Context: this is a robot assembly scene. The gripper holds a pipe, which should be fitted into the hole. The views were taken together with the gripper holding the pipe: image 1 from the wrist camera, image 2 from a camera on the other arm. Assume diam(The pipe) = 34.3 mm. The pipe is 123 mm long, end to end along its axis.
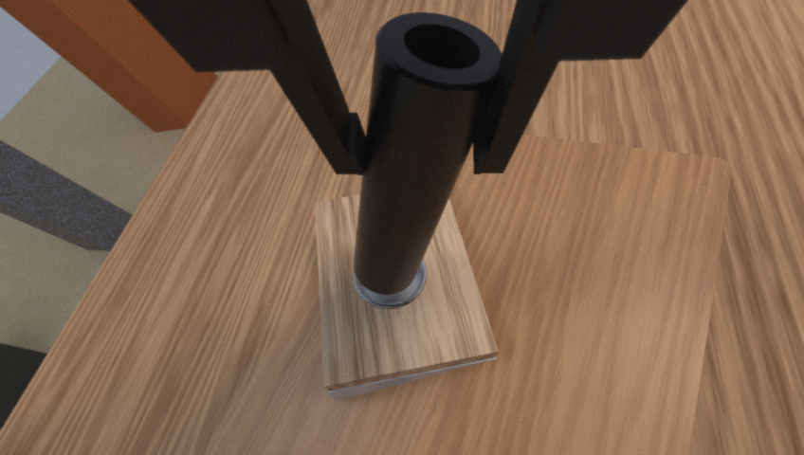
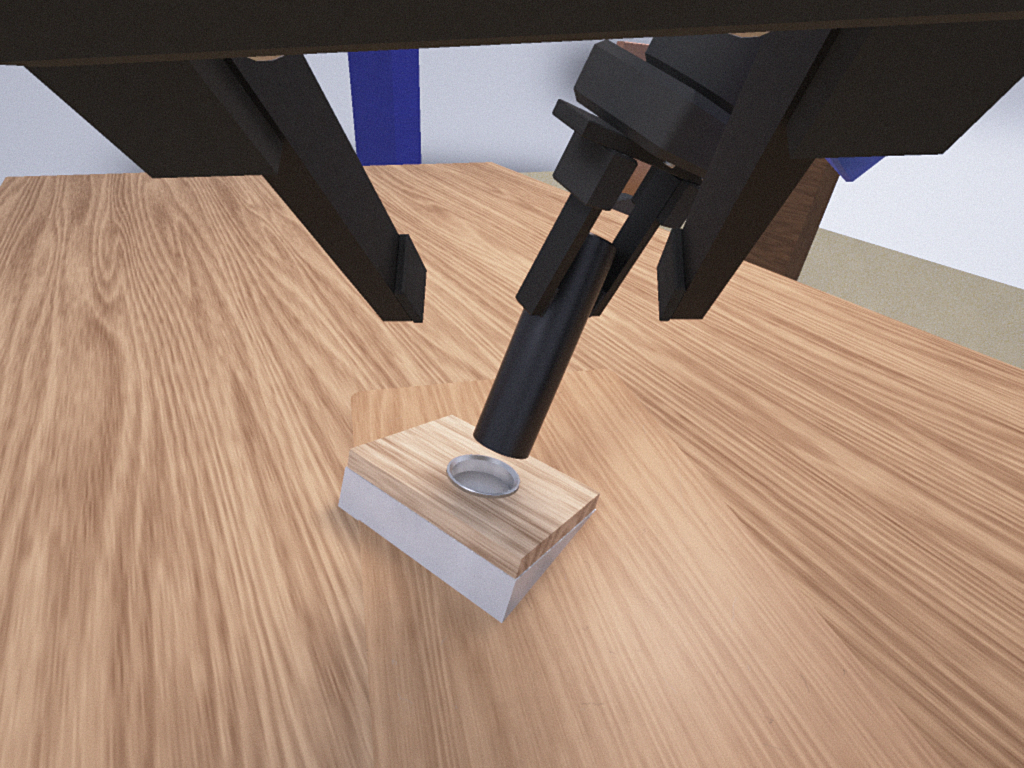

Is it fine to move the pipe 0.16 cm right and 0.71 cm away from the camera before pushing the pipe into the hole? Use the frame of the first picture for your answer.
Not yet. Tilt the pipe's back end 12 degrees left and 3 degrees away from the camera, pivoting on its leading end. Then make that move, and push it straight in.
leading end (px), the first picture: (385, 264)
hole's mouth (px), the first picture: (389, 272)
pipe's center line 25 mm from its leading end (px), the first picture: (391, 240)
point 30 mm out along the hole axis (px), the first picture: (384, 246)
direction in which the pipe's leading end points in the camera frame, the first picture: [-0.16, 0.55, 0.82]
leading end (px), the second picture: (500, 444)
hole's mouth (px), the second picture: (484, 473)
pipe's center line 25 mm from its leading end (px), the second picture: (517, 404)
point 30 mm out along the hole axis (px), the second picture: (494, 428)
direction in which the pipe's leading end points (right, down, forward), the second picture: [-0.38, 0.91, 0.19]
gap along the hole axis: 2.32 cm
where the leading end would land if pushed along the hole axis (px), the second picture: (492, 479)
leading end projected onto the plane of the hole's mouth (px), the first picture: (389, 283)
